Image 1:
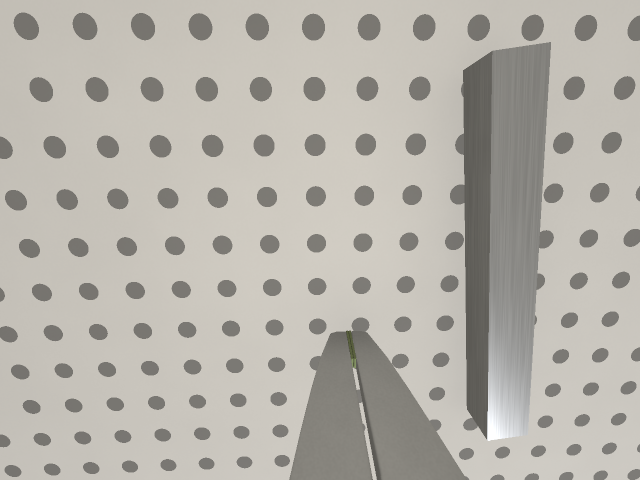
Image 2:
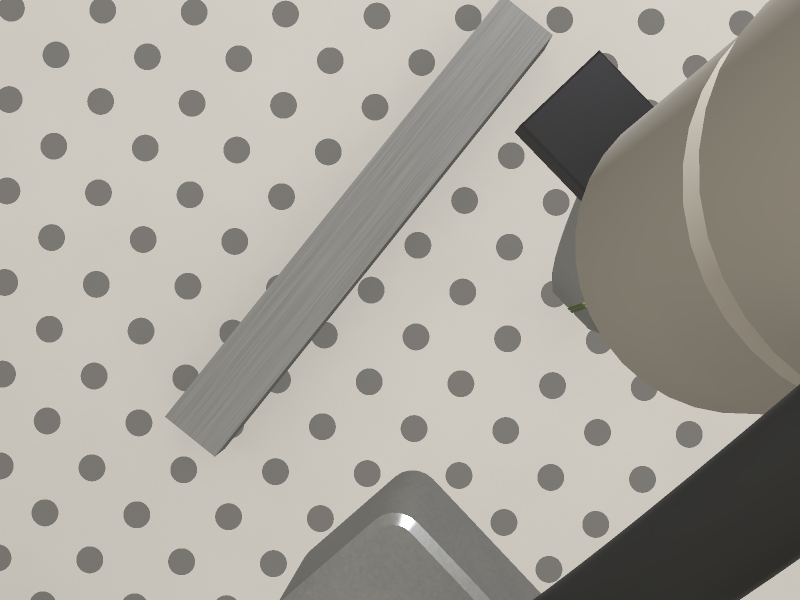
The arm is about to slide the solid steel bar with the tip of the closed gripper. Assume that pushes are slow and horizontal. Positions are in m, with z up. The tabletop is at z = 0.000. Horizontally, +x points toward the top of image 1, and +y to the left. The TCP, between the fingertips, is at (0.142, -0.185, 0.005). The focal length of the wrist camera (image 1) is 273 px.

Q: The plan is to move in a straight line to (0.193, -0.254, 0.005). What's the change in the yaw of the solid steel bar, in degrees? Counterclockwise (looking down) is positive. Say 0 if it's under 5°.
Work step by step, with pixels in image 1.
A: The push goes from (348, 335) to (519, 222).
In image 1, it goes mostly right.
The center of mass is at (498, 270). Projected to the push's height, it's at (493, 267).
The push's line passes above the center of mass.
Pushing right, above the center of mass, turns it clockwise.
Answer: -9
